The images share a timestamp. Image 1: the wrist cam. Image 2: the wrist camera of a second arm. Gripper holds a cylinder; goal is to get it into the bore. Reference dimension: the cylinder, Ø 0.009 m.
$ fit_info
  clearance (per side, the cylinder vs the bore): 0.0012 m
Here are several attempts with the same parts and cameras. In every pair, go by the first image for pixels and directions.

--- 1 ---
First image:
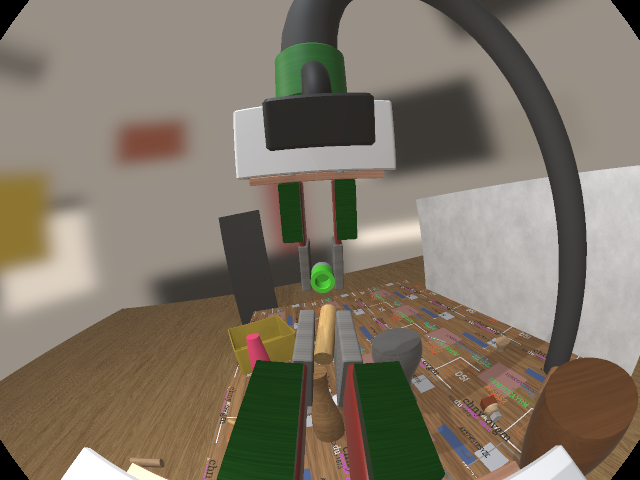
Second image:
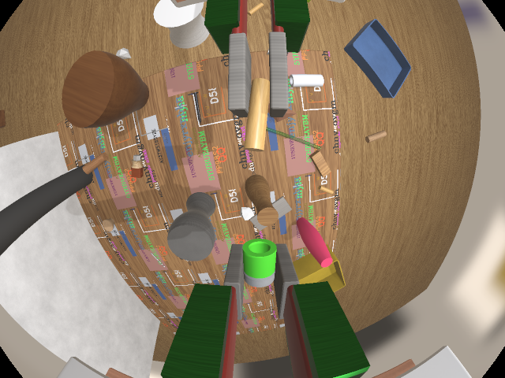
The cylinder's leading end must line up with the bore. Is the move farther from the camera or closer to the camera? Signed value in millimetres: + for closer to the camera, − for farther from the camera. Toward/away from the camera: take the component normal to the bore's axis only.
-3

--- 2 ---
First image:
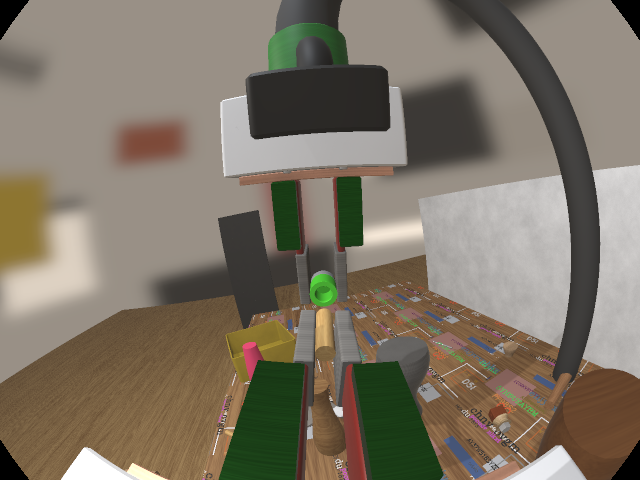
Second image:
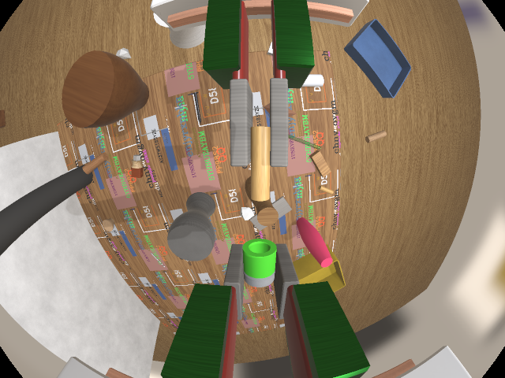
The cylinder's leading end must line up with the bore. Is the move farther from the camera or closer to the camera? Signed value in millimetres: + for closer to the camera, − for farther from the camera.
0

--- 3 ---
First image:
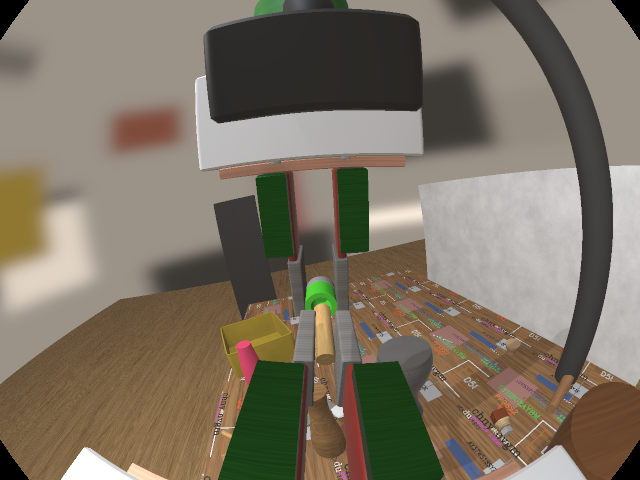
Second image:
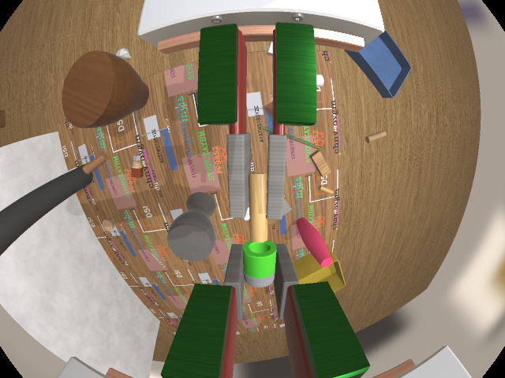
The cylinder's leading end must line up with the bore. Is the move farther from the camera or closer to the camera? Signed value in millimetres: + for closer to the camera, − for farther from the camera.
-2

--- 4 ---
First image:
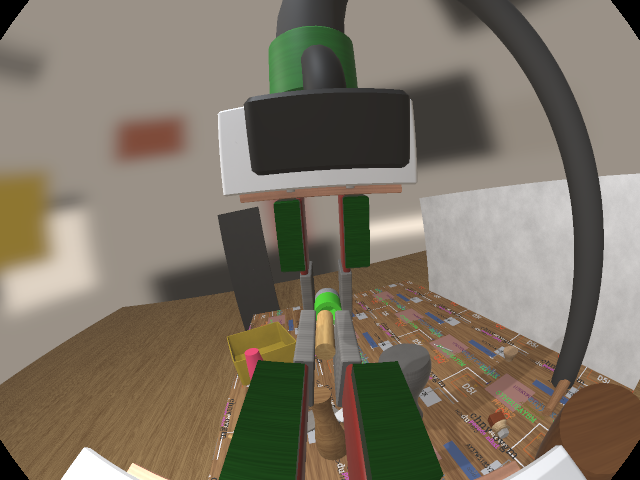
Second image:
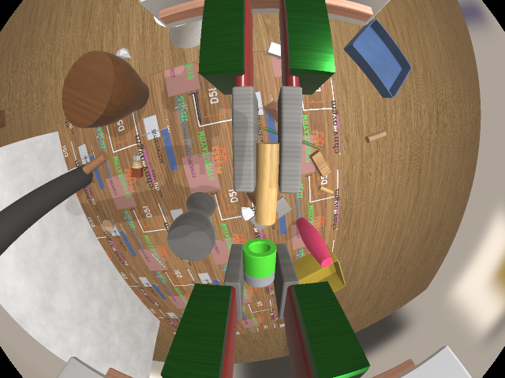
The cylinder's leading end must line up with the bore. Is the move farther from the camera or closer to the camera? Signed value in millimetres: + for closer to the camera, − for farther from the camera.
-11

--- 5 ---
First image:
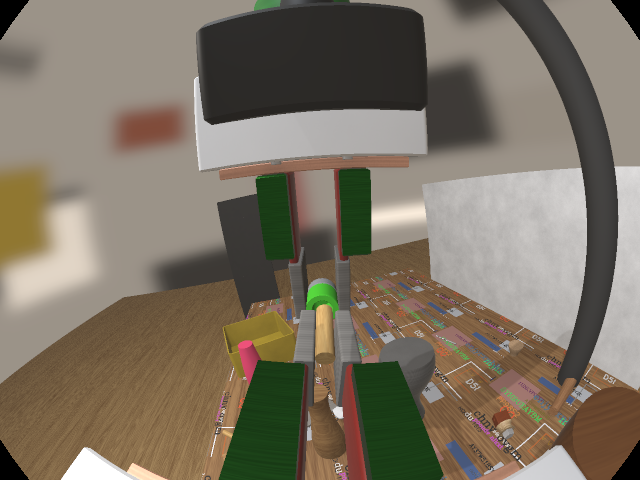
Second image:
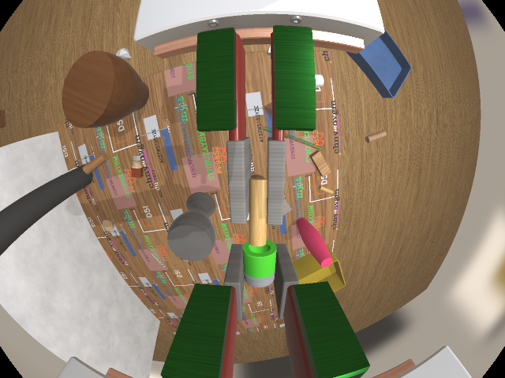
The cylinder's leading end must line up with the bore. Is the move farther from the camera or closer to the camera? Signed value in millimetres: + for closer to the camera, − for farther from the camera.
-1

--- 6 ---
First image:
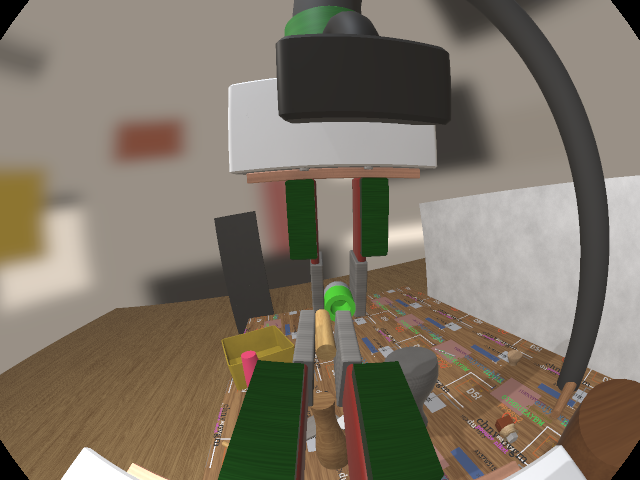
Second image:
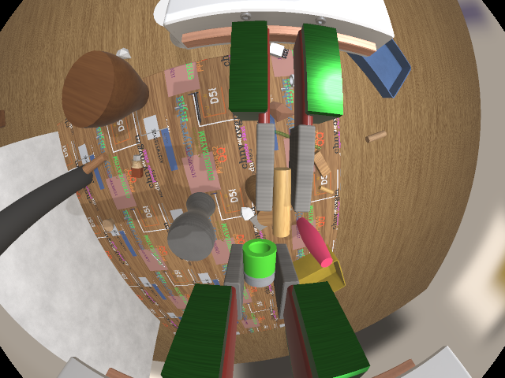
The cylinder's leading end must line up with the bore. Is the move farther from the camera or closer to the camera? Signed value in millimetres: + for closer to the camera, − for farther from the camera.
-2
